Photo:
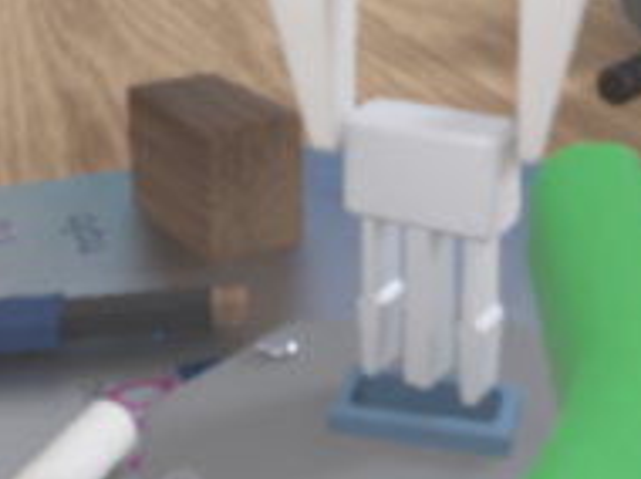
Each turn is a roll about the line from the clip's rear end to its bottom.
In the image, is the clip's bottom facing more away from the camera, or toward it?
away
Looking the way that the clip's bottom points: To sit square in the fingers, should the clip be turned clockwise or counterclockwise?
counterclockwise
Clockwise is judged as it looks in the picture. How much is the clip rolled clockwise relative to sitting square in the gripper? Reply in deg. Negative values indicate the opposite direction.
+19
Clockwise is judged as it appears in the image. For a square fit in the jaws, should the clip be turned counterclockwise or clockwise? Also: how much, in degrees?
19° counterclockwise
